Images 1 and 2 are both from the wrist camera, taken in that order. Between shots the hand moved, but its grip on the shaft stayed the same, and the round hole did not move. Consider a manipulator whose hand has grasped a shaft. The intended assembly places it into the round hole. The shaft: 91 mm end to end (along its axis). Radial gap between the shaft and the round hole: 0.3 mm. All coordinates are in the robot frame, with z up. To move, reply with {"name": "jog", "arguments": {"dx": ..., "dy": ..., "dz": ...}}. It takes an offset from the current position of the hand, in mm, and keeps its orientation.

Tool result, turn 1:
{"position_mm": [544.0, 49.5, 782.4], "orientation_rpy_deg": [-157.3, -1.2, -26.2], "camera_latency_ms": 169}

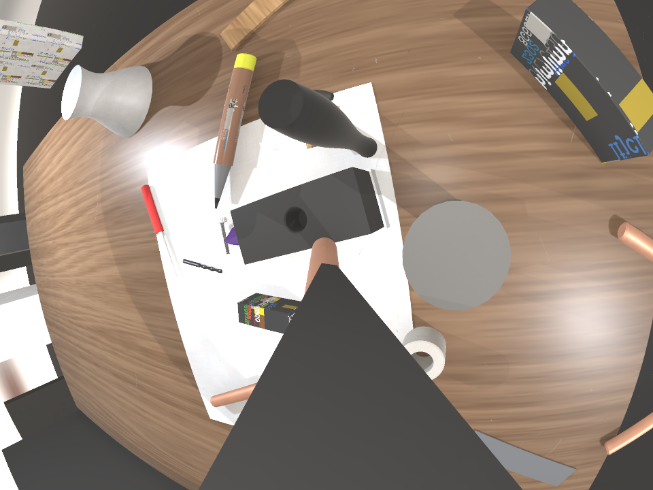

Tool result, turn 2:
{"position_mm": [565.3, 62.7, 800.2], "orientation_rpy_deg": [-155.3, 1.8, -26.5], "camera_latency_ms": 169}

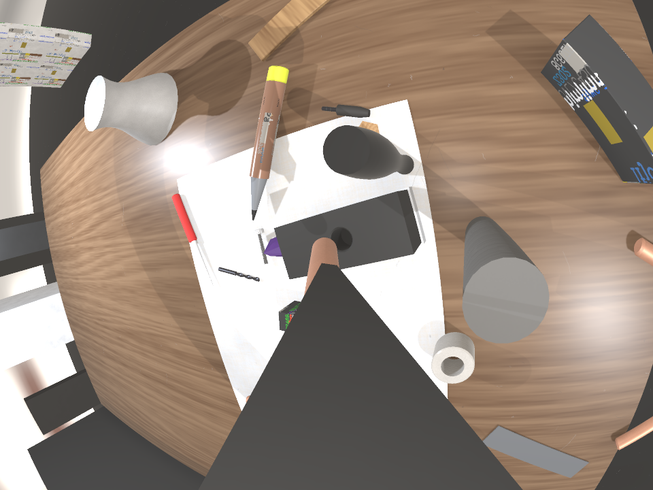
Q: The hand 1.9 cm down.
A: {"name": "jog", "arguments": {"dx": 0.0, "dy": 0.0, "dz": -19.0}}
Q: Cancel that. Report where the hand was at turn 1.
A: [544.0, 49.5, 782.4]
